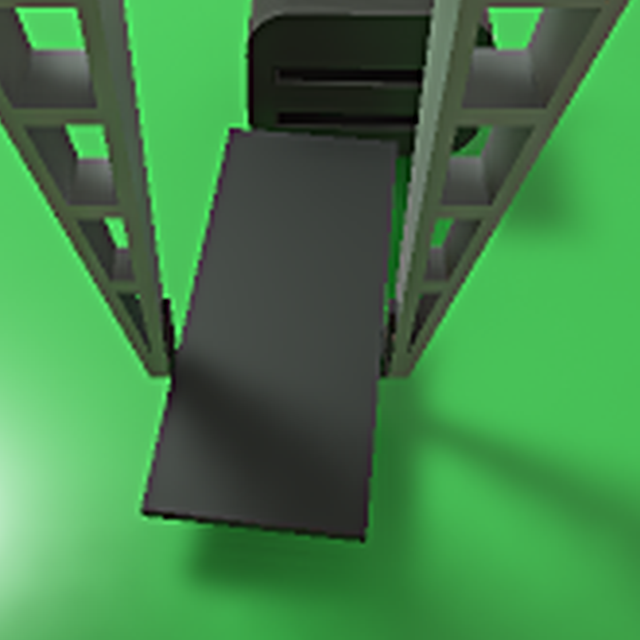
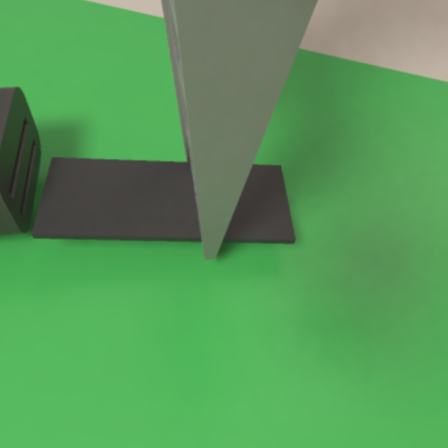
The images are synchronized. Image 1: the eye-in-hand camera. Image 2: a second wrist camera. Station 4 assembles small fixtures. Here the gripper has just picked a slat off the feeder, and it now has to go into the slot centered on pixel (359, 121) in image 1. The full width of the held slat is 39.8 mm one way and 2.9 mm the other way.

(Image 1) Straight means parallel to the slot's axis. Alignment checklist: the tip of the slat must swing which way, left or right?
left
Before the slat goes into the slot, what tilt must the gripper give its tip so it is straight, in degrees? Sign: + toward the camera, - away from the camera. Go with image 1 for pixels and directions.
-3°
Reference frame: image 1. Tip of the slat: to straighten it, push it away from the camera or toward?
Away
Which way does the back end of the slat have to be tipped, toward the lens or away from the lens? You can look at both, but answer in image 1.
Toward the lens
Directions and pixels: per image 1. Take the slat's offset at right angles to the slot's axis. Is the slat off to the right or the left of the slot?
It's off to the left.
